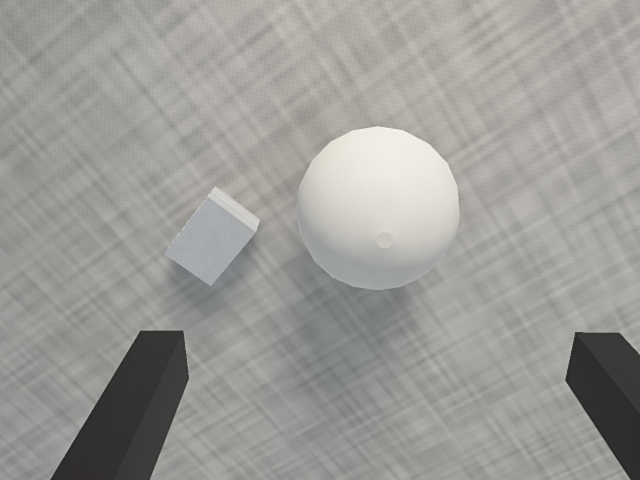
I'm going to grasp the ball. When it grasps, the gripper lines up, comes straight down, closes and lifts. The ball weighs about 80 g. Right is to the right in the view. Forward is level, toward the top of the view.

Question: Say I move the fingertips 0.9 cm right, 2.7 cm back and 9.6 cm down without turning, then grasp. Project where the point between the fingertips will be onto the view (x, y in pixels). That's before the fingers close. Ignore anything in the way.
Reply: (375, 268)

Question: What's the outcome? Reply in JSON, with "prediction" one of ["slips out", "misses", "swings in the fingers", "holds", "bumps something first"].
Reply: {"prediction": "slips out"}

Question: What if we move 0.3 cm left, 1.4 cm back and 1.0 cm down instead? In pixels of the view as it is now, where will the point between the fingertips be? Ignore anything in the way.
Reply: (359, 379)

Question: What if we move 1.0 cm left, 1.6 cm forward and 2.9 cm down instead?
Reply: (329, 226)

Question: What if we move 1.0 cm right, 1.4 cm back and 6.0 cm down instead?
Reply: (391, 279)

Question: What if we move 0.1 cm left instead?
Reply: (369, 352)
